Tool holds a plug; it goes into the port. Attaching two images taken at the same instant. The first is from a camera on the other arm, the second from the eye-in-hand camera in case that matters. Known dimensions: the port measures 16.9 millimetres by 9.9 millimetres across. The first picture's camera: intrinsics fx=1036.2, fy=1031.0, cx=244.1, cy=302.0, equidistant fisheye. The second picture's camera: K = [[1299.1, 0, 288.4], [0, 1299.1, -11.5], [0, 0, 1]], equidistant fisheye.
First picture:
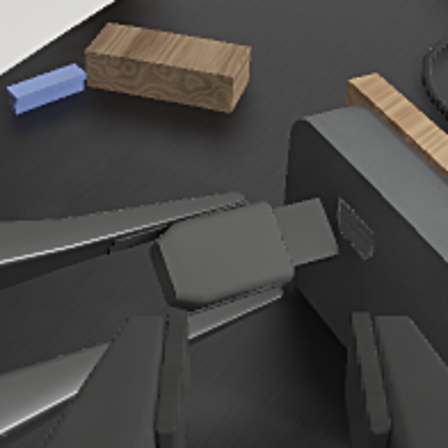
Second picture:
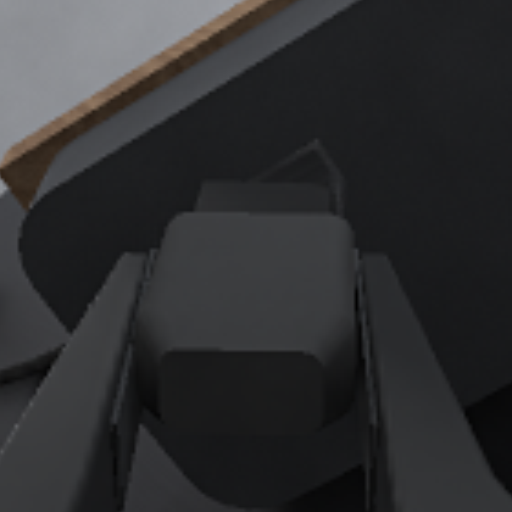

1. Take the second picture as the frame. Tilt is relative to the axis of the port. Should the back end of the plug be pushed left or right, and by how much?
Right, 2°

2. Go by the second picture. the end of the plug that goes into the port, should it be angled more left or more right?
left

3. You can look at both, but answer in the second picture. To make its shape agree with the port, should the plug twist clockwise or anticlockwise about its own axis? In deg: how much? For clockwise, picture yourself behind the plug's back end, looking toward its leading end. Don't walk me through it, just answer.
33 degrees anticlockwise

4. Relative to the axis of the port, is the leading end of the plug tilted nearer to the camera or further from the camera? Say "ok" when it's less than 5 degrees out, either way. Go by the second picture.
ok

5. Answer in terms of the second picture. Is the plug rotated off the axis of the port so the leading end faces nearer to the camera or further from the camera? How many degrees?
2 degrees further

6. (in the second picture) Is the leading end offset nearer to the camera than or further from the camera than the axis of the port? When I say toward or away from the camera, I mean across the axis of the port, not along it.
nearer

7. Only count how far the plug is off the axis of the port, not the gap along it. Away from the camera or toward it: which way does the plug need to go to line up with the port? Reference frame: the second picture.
away

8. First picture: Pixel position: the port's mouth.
(355, 231)

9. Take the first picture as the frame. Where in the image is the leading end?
(323, 230)

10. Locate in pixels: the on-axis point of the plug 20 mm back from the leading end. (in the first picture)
(259, 247)

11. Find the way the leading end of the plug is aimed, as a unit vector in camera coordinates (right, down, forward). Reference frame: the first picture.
[0.88, -0.26, 0.40]

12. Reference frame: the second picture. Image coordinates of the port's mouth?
(283, 205)

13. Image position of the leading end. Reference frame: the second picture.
(266, 215)

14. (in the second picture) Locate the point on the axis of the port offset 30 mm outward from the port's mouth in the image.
(282, 302)

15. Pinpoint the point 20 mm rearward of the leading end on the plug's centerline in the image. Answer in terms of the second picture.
(257, 276)

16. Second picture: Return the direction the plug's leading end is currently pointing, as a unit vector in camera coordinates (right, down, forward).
[0.03, -0.20, 0.98]

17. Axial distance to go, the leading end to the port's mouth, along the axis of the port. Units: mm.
11 mm

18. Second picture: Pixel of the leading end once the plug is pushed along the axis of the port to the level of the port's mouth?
(267, 184)

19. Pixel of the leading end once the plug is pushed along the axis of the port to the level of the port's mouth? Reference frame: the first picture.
(356, 220)

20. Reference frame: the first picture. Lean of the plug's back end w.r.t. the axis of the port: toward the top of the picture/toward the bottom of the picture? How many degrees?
2 degrees up

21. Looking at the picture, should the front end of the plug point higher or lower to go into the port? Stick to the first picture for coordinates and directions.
higher

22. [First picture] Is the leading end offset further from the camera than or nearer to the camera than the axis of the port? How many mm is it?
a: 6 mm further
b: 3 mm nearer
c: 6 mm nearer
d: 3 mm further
b

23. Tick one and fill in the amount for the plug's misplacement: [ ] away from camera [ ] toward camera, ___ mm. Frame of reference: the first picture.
Toward camera, 3 mm
